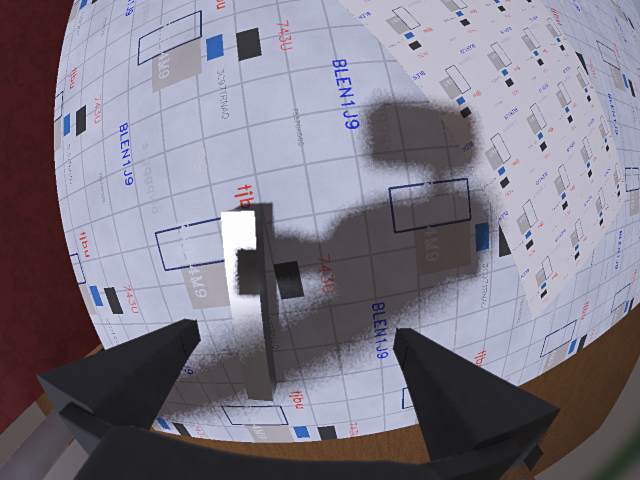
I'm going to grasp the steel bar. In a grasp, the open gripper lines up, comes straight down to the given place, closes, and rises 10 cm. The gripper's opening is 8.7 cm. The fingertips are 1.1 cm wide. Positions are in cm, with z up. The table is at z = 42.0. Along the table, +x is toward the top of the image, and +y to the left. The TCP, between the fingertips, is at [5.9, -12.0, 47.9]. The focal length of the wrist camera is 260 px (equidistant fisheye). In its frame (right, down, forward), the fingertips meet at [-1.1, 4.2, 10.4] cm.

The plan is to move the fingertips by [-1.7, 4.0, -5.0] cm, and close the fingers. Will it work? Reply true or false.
true

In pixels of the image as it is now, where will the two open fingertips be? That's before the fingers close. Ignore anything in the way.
[181, 309] and [307, 319]
